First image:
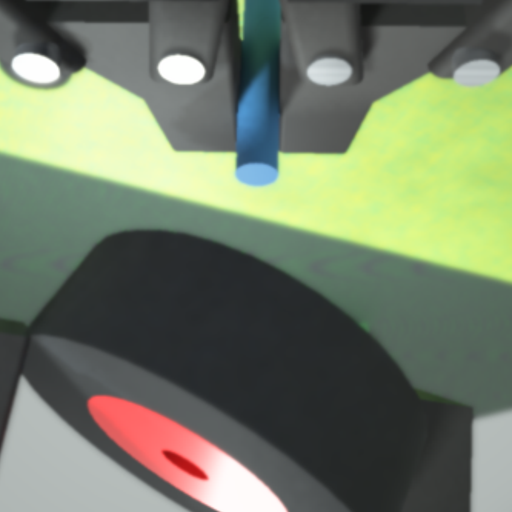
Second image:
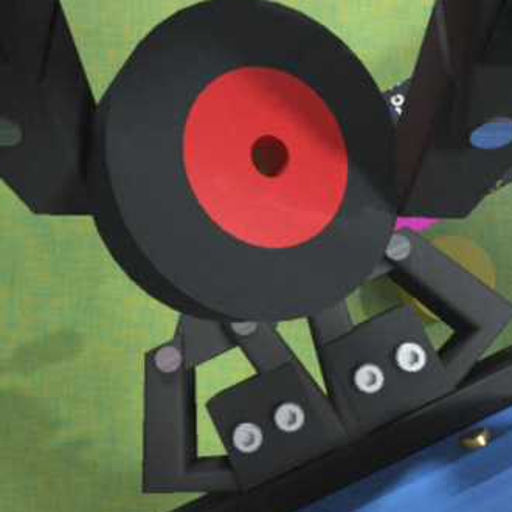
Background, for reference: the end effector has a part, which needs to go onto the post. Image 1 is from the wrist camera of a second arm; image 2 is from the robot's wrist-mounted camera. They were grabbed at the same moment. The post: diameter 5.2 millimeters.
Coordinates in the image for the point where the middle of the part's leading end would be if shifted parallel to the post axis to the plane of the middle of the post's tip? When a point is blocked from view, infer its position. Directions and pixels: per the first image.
(253, 200)
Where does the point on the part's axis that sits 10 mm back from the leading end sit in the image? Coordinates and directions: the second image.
(258, 162)
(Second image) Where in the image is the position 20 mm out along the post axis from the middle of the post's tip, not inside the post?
(242, 217)
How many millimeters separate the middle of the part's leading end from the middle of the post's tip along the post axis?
19.5 mm
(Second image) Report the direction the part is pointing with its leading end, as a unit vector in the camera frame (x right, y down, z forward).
[-0.43, 0.11, 0.90]
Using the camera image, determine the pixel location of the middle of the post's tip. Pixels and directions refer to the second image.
(247, 230)
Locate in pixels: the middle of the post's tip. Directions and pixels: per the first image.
(256, 175)
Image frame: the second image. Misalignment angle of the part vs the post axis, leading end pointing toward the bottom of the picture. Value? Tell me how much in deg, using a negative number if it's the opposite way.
3
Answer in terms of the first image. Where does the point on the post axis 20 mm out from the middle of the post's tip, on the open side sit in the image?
(251, 341)
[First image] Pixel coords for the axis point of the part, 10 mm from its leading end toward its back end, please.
(202, 434)
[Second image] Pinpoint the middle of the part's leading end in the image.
(227, 178)
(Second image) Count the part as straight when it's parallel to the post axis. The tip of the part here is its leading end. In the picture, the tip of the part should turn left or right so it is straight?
right
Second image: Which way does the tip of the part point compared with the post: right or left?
Left
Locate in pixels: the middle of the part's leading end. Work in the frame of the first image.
(247, 353)
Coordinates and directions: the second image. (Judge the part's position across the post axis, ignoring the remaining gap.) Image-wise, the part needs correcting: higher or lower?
Lower
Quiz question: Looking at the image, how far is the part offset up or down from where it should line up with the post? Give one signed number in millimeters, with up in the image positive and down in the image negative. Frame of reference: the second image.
+5.7 mm
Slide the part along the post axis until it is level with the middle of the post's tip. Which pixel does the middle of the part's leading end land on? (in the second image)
(234, 197)
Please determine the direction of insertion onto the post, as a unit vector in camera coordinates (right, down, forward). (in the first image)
[0.02, -0.86, 0.51]
